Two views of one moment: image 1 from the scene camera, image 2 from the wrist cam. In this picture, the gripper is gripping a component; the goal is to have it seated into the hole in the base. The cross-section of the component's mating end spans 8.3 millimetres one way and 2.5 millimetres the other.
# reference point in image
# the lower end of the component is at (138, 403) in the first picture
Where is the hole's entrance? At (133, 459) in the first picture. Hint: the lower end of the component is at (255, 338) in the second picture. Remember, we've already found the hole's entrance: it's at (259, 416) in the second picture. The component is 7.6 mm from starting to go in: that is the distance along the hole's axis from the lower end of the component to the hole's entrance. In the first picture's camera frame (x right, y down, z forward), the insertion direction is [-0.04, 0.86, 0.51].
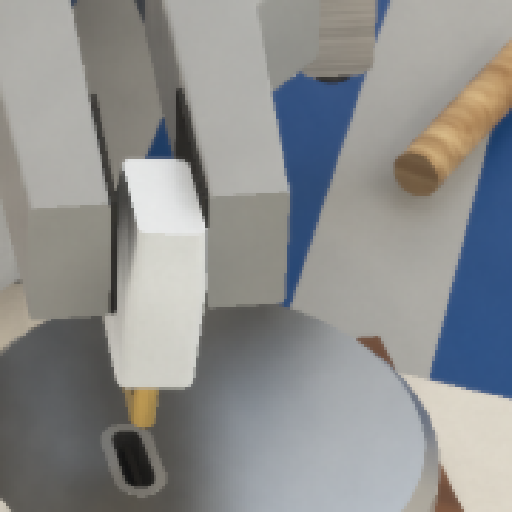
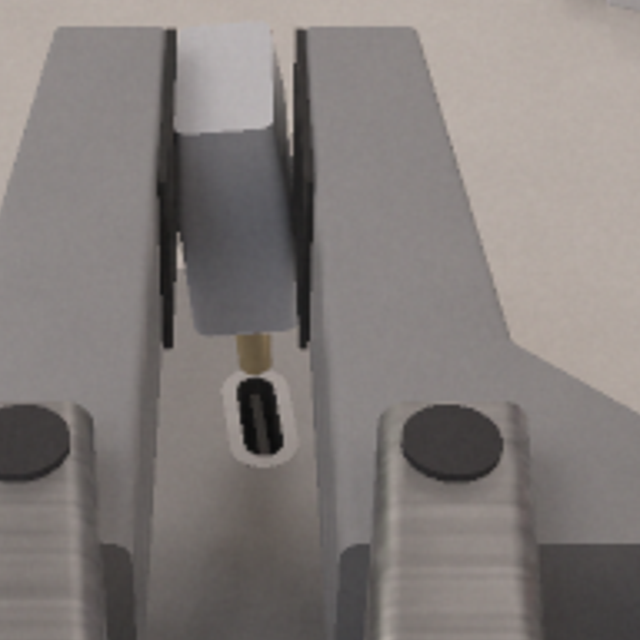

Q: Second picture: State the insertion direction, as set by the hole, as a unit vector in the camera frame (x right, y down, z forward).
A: [0.04, 0.80, 0.59]

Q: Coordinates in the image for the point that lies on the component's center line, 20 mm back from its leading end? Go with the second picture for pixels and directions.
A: (230, 125)

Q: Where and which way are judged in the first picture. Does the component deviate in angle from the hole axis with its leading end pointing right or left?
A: left

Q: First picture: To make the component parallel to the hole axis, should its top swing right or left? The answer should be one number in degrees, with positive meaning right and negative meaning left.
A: -3

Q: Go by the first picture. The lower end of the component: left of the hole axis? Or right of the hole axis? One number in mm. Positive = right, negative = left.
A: 0.2

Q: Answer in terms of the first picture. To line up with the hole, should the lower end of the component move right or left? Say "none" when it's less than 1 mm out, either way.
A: none

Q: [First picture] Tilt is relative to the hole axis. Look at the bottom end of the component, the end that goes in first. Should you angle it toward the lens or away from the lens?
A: away

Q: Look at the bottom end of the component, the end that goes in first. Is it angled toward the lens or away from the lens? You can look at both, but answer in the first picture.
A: toward

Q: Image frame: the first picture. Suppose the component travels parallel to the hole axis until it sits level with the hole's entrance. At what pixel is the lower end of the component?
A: (134, 463)

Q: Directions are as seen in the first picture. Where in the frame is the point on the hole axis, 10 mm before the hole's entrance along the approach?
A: (138, 379)

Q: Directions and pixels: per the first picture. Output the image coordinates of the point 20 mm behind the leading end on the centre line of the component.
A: (159, 233)

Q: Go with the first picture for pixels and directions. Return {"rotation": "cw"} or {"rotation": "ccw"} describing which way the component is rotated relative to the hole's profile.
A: {"rotation": "cw"}

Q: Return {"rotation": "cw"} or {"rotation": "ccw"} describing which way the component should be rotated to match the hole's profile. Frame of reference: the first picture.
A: {"rotation": "ccw"}

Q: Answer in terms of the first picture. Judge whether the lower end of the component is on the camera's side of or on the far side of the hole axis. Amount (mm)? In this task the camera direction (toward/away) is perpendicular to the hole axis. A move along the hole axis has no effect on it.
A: camera's side, 0.6 mm

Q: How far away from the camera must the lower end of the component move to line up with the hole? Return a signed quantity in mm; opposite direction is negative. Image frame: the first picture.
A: 0.6

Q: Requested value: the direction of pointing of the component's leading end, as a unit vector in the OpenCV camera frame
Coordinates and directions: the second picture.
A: [0.09, 0.78, 0.62]

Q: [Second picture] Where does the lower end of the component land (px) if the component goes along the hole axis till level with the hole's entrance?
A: (258, 410)

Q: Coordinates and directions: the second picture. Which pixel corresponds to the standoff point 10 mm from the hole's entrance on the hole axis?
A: (255, 319)
